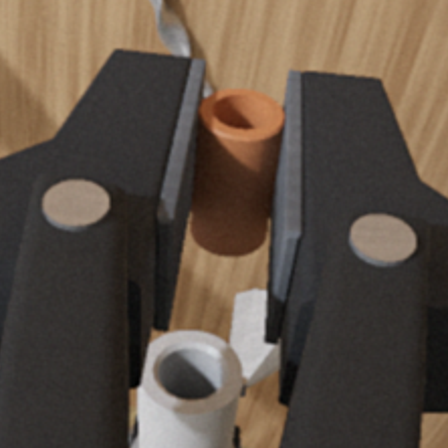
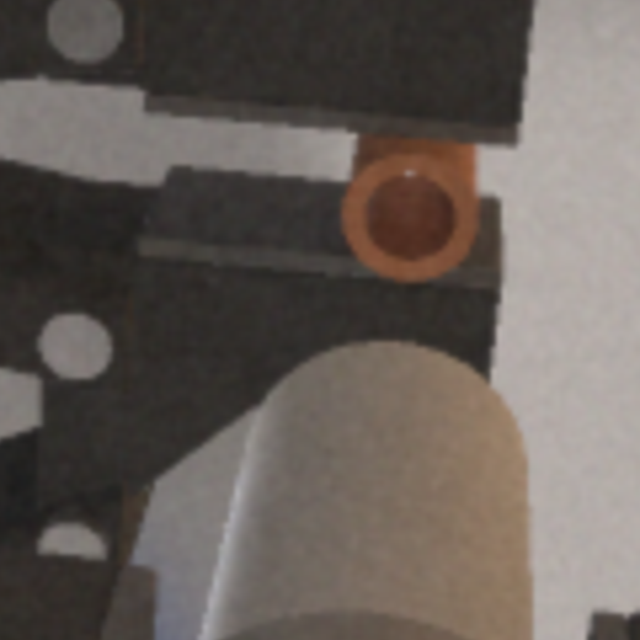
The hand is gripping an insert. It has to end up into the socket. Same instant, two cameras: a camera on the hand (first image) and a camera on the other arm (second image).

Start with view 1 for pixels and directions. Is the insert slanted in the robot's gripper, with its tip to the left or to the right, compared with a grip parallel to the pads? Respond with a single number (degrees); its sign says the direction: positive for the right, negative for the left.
0
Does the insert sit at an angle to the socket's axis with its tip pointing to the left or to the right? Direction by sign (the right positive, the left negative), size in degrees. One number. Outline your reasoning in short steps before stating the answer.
Tip at [228, 229]
10 mm back along its center line: [237, 155]
If it were straight, that would be at [237, 155]
The difference has a component of 0.0 px to the left
At about 10.47 px/mm, that's 0.0 / 10.47 = 0.0 mm
Its rear end leans asin(0.0 / 10) = 0° that way
Final answer: 0
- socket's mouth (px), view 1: [190, 371]
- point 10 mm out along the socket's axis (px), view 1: [194, 325]
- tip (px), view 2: [410, 217]
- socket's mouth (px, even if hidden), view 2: [386, 470]
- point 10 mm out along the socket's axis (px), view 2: [394, 381]
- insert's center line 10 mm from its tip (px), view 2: [415, 163]
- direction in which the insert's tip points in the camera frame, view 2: [-0.06, 0.43, -0.90]
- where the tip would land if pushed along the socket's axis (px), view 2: [390, 420]
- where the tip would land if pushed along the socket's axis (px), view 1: [211, 373]
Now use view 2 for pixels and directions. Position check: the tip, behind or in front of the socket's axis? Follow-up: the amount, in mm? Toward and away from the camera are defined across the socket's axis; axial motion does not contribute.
in front, 2.7 mm
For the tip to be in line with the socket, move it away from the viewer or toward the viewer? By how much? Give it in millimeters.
away, 2.7 mm
